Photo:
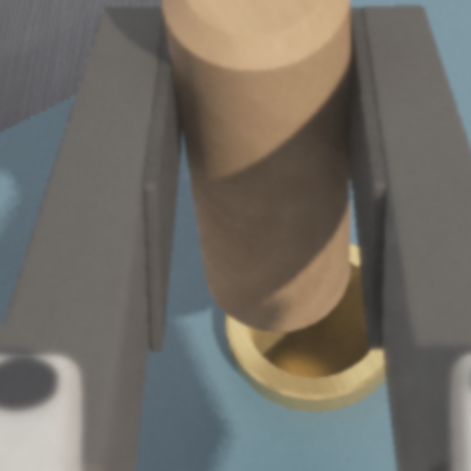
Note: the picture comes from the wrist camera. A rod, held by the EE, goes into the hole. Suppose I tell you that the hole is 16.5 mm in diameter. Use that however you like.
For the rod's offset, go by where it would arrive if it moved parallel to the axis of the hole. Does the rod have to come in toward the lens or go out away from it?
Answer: out

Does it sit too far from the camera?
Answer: No.

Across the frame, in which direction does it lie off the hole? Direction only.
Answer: left

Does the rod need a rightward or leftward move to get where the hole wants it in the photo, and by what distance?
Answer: Rightward, 4 mm

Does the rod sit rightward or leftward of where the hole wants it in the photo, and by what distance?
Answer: Leftward, 4 mm
